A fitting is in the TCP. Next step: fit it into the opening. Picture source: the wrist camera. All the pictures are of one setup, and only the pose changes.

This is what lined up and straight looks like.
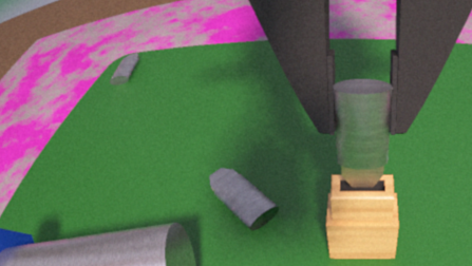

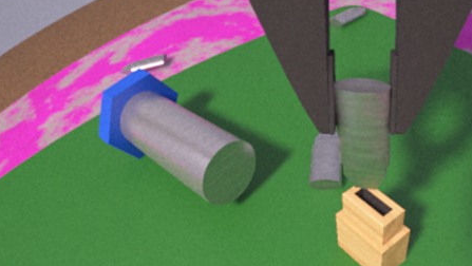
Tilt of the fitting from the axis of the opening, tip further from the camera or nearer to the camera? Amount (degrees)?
Nearer, 2 deg
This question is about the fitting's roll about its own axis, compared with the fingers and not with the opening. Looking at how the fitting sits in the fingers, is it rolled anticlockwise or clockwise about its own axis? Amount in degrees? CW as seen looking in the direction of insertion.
Clockwise, 11 deg
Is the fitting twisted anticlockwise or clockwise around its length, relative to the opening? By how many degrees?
Anticlockwise, 35 deg
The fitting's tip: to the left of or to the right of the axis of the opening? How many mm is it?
Left, 2.5 mm
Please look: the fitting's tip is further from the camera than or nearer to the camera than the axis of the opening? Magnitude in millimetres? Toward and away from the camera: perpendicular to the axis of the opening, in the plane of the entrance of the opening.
Nearer, 2.8 mm
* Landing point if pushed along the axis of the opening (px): [365, 207]

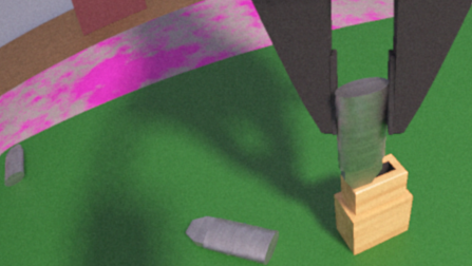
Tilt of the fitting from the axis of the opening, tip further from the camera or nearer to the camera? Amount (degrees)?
0 deg
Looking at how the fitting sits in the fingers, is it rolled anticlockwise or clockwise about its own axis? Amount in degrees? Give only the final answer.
Anticlockwise, 27 deg
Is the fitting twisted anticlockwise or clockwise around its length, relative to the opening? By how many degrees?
Clockwise, 3 deg
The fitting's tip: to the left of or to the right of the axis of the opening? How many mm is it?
Left, 4.0 mm
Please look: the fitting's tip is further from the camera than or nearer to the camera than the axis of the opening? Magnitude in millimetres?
Nearer, 6.6 mm
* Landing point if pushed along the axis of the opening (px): [361, 186]

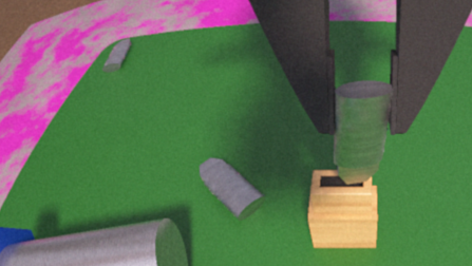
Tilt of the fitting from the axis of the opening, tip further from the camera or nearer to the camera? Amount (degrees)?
0 deg
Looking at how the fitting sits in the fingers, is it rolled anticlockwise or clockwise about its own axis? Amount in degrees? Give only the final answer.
Anticlockwise, 13 deg
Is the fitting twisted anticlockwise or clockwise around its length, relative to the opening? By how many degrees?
Anticlockwise, 13 deg
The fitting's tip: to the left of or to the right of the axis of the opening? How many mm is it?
Right, 4.8 mm
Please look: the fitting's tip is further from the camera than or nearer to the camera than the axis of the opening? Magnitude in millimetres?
Nearer, 2.3 mm
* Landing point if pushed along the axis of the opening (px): [356, 186]

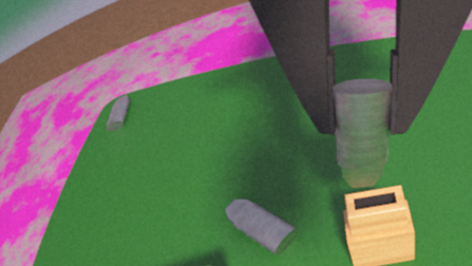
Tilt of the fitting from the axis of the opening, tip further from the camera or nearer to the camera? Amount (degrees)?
Nearer, 2 deg
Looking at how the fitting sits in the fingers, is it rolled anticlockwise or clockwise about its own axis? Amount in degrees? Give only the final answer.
Anticlockwise, 6 deg
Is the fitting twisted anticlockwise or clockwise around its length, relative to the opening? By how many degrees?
Clockwise, 1 deg
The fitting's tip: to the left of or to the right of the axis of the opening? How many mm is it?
Left, 3.2 mm
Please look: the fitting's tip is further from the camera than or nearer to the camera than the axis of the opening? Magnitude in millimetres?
Nearer, 1.0 mm
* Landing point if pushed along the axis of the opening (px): [365, 204]

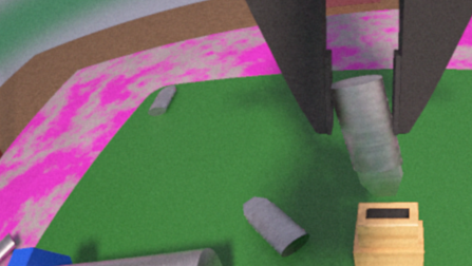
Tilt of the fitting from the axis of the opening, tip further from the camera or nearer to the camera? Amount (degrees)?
Nearer, 10 deg
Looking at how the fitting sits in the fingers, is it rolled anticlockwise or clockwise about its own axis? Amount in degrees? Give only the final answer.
Clockwise, 12 deg
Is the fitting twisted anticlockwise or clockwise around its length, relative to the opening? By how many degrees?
Clockwise, 7 deg
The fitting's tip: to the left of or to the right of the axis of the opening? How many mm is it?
Left, 0.2 mm
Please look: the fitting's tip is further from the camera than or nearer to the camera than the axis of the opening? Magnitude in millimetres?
Nearer, 1.6 mm
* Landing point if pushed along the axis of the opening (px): [387, 217]

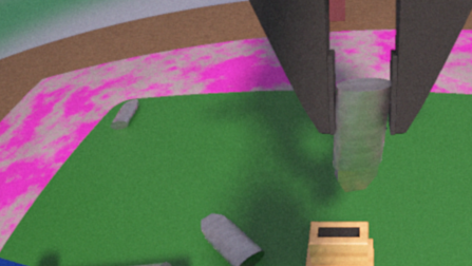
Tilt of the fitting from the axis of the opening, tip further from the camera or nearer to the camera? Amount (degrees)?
Further, 3 deg
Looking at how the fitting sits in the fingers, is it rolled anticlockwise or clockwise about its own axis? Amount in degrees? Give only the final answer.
Anticlockwise, 18 deg
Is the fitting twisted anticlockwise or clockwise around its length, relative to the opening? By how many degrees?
Anticlockwise, 18 deg
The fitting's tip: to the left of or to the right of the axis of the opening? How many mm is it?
Right, 5.8 mm
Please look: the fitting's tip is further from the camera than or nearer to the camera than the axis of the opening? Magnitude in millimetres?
Further, 2.2 mm
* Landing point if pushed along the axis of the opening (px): [355, 226]

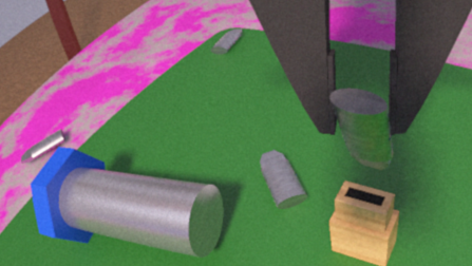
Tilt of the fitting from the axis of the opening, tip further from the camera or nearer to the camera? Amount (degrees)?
Further, 20 deg
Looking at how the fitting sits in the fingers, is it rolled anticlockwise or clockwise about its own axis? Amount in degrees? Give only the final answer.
Clockwise, 20 deg
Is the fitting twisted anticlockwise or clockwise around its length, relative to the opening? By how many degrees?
Clockwise, 1 deg
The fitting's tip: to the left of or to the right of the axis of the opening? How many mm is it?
Right, 2.7 mm
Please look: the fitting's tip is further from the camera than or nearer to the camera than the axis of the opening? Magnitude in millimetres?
Nearer, 2.3 mm
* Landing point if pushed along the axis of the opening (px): [372, 201]
